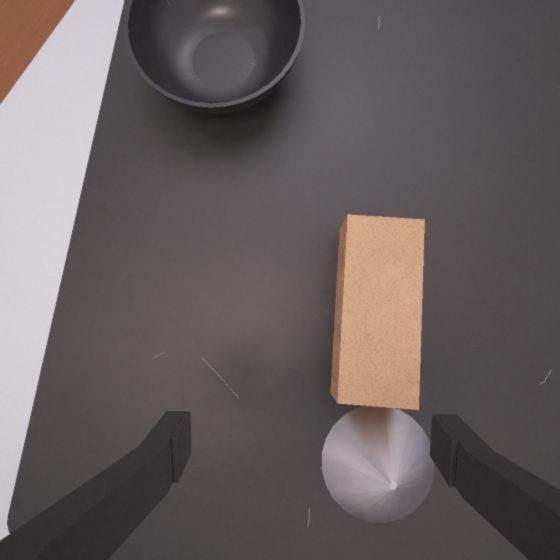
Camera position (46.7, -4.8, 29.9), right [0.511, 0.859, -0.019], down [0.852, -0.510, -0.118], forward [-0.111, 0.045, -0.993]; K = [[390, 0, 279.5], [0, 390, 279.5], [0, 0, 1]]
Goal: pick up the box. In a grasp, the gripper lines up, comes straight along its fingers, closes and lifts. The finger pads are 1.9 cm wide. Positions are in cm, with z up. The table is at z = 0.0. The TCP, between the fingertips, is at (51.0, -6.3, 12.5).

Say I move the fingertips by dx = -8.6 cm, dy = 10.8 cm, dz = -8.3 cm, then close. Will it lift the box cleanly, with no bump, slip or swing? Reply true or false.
false
